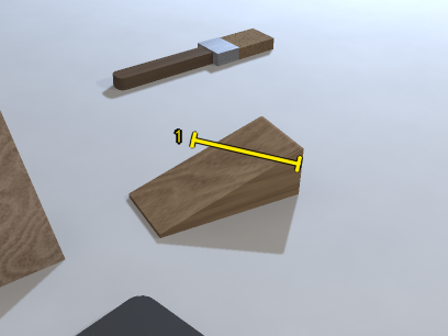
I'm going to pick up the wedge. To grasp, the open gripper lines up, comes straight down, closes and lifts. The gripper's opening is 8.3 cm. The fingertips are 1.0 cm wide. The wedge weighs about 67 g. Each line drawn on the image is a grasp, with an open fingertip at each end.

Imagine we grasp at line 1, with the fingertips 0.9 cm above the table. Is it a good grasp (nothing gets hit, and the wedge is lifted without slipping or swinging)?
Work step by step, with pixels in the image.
Open fingertips: [193, 139] and [298, 163]
Way in: clear.
The fingers overlap it by 2.8 cm from their tips.
They meet a corner or a slope.
That's too steep for friction to hold.
Answer: No
